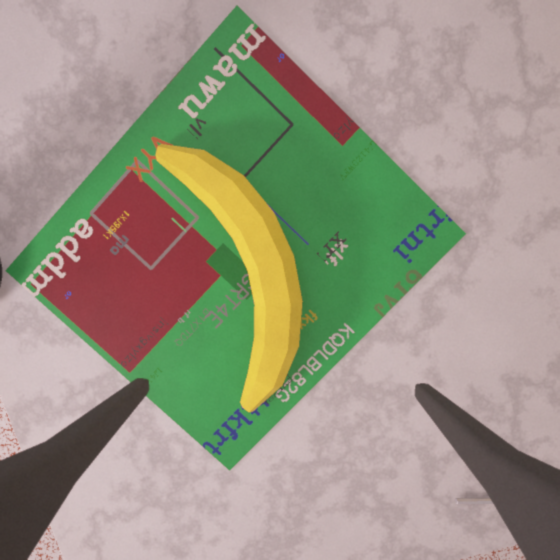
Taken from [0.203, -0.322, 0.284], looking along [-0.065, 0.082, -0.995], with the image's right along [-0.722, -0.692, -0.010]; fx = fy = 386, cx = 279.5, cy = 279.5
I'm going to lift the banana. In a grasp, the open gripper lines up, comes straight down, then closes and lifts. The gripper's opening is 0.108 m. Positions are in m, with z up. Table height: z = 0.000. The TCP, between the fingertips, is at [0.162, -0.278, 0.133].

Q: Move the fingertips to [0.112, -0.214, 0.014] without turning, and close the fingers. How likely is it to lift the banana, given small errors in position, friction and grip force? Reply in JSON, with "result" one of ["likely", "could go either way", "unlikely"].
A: {"result": "unlikely"}

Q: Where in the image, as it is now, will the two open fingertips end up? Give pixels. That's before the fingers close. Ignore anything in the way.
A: [198, 431] and [345, 433]

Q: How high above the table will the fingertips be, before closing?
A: 0.014 m

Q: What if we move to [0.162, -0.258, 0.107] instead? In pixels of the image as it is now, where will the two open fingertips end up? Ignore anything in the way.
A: [140, 393] and [366, 398]

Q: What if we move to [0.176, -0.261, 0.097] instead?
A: [132, 364] and [347, 367]
